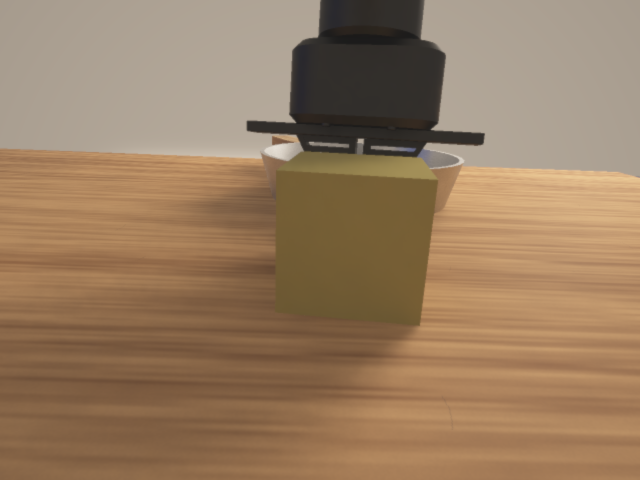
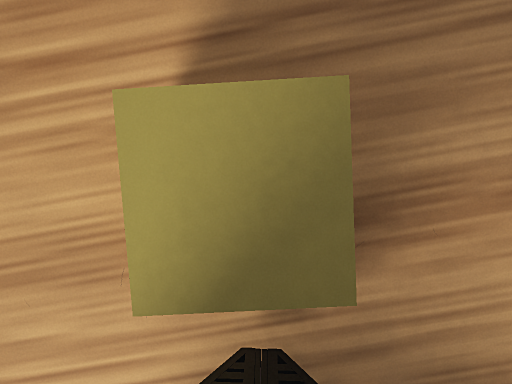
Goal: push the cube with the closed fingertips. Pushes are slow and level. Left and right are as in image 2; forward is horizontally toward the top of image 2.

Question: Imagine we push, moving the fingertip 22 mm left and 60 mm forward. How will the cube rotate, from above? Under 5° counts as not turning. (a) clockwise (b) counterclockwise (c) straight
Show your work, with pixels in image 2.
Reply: The push goes from [261, 356] to [197, 190].
In image 2, it goes mostly up.
The center of mass is at [242, 188]. Projected to the push's height, it's at [245, 182].
The push's line passes left of the center of mass.
Pushing up, left of the center of mass, turns it clockwise.
Answer: a

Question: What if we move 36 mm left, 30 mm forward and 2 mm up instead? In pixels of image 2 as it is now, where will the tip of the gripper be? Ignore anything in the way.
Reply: [159, 276]
